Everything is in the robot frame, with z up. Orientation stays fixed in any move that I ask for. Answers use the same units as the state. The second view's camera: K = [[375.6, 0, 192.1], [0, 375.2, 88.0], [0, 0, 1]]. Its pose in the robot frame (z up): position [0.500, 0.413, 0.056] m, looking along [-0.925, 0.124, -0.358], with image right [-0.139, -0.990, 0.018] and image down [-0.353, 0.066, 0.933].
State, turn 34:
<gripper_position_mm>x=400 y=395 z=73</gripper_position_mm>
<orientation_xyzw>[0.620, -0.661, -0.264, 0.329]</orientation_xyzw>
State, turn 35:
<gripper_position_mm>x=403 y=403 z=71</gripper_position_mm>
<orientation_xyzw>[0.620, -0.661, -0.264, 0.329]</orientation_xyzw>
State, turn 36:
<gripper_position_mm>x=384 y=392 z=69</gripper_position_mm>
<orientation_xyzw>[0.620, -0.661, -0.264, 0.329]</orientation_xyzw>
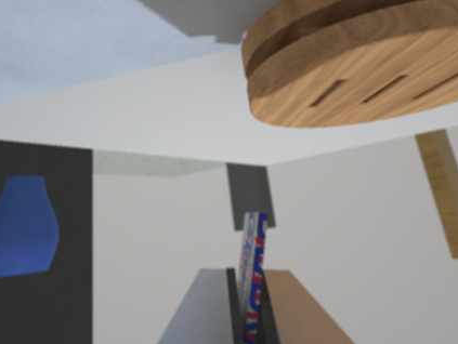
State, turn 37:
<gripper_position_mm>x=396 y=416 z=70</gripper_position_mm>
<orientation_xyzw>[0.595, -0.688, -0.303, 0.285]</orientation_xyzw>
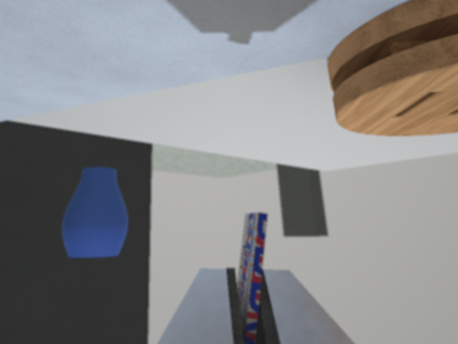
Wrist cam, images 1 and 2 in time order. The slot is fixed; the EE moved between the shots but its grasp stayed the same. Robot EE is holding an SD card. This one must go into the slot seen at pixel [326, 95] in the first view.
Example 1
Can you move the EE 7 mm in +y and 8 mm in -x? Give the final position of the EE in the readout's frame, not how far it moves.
x=388 y=423 z=70
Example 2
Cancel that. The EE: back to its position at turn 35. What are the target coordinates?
x=403 y=403 z=71
